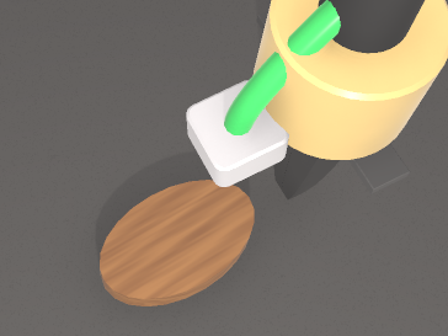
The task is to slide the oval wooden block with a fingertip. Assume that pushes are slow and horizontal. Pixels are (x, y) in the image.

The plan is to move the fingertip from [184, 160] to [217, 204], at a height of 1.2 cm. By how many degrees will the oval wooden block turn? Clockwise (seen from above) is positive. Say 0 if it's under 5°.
24
